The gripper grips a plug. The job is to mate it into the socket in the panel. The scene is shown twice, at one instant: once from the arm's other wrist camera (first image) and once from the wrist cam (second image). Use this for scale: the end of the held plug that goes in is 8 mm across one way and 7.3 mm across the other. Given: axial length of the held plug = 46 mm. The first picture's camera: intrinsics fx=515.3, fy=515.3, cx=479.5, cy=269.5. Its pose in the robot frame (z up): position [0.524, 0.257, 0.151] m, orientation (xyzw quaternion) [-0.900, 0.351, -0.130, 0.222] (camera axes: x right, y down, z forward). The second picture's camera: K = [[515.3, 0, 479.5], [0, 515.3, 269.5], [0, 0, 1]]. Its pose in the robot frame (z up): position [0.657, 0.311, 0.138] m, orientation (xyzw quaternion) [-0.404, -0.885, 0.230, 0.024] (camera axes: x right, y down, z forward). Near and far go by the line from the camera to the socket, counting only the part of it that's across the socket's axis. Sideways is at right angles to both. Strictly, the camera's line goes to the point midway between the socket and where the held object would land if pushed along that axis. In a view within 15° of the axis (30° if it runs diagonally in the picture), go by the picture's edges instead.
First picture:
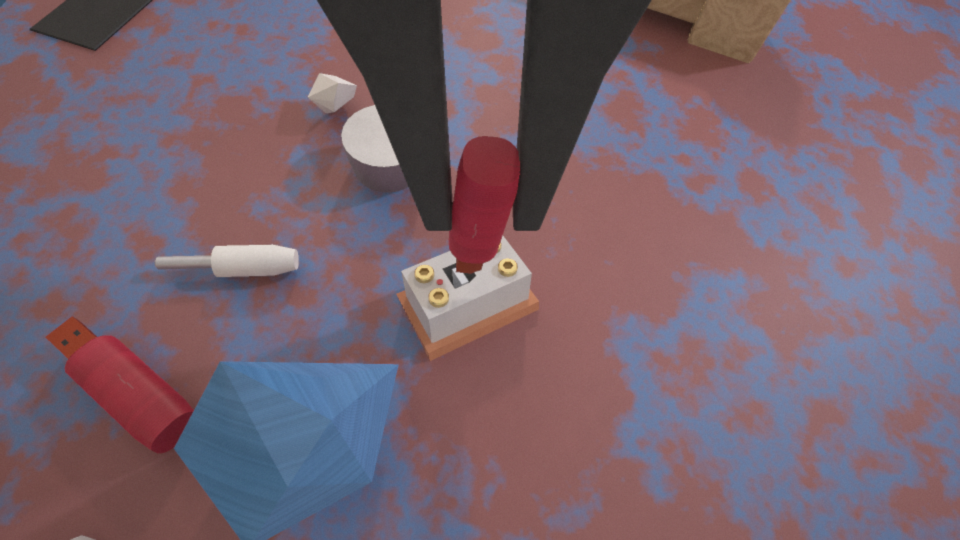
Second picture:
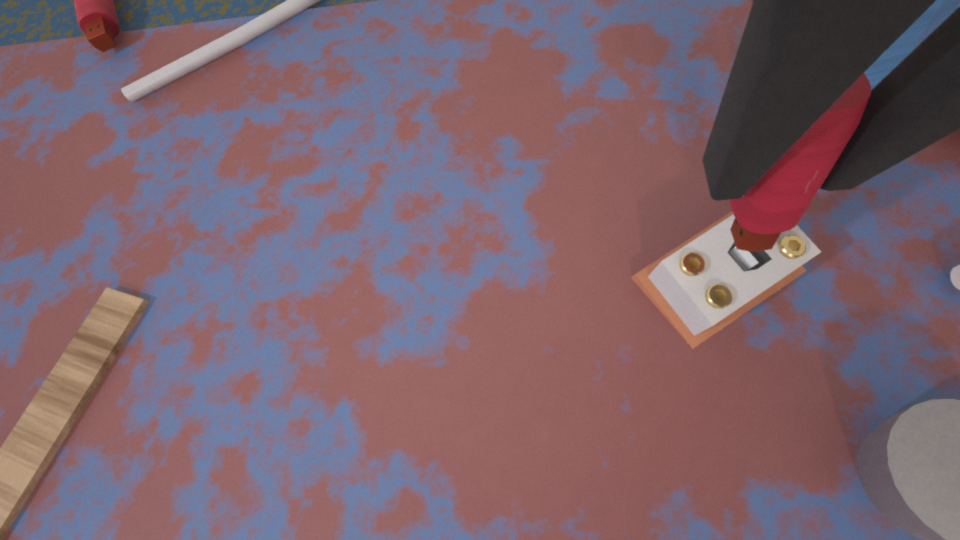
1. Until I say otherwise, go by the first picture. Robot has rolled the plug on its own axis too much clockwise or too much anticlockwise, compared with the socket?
clockwise

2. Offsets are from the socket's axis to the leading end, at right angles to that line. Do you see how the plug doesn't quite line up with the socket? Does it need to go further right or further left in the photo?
It needs to go further left.

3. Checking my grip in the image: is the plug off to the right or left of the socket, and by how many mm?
Right, 2.7 mm

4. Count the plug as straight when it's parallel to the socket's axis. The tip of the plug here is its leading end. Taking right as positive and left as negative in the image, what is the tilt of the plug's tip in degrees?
-6°

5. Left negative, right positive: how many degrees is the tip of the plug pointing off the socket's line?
-6°

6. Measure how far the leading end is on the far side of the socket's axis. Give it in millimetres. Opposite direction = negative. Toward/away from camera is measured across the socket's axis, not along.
-1.6

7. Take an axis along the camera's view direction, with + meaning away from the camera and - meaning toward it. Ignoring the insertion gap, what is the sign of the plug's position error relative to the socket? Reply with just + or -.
-

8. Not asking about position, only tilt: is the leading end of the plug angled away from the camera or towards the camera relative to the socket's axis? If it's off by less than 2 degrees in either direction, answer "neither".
Away

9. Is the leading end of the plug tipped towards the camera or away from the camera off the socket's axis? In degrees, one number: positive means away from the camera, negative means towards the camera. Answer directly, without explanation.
12
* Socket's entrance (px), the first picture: (460, 273)
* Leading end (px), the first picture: (468, 261)
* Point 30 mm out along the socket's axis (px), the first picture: (456, 202)
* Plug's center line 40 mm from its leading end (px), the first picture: (487, 178)
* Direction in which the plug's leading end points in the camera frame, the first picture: [-0.12, 0.43, 0.90]
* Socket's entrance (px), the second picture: (747, 253)
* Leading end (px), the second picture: (749, 237)
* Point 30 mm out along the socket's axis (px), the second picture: (815, 202)
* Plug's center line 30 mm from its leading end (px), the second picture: (791, 151)
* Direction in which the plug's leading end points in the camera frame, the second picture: [0.19, 0.48, 0.86]
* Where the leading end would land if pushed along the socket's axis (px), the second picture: (735, 249)
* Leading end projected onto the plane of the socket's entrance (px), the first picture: (469, 277)

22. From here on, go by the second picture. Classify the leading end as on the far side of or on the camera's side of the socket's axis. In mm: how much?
Camera's side, 1.5 mm

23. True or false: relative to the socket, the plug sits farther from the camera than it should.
False
